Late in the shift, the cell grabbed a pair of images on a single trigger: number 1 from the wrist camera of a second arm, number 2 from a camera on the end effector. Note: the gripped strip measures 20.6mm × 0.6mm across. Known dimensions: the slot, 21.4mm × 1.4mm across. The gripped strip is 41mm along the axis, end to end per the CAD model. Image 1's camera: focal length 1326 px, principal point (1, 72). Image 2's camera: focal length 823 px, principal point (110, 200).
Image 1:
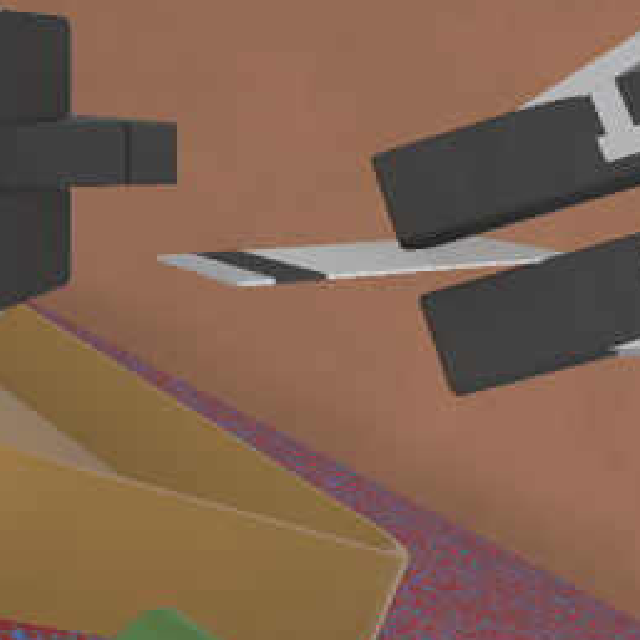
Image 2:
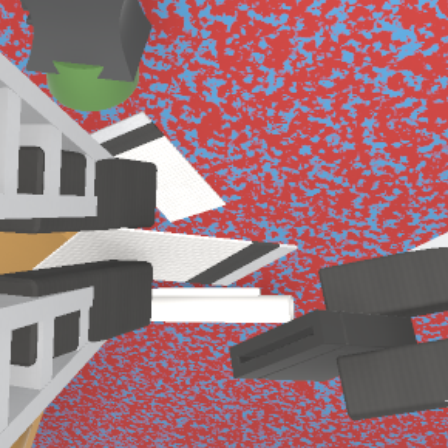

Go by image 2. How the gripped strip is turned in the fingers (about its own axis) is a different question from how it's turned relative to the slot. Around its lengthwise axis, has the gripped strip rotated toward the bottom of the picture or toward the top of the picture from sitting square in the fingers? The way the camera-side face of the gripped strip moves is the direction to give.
Up
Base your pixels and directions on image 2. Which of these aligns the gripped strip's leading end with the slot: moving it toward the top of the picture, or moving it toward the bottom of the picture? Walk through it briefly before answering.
Tip at (260, 266), slot at (273, 345)
Gap along the axis ≈ 5.3 mm
Pushed straight in, it lands at (282, 269)
Its miss has a component of 77.1 px toward the top of the picture
Scale that way ≈ 5.39 px/mm
Offset = 77.1 / 5.39 = 14.3 mm
Final answer: Down
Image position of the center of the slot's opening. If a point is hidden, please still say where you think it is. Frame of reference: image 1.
(127, 146)
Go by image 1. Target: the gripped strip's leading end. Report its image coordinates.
(195, 270)
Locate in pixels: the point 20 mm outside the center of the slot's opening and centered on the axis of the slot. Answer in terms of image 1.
(290, 144)
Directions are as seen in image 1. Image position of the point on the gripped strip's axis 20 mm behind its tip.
(360, 258)
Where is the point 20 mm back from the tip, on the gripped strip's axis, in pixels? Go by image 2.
(169, 258)
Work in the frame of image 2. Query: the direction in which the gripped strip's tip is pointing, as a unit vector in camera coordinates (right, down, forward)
[0.87, 0.11, 0.49]
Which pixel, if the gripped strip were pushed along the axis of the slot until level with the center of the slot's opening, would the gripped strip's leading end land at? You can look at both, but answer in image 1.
(149, 272)
